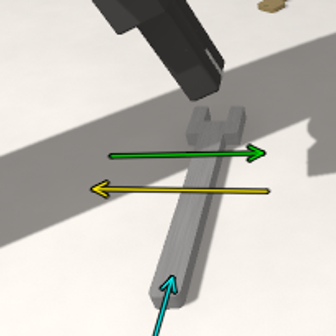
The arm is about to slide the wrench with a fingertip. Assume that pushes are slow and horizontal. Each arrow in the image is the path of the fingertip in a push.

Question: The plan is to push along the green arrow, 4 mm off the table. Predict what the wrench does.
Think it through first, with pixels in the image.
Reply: The push goes from (110, 156) to (262, 153).
In the image, it goes mostly right.
The center of mass is at (200, 182).
The push's line passes above the center of mass.
Pushing right, above the center of mass, turns it clockwise.
Answer: It slides, and turns clockwise by about 30° (seen from above).
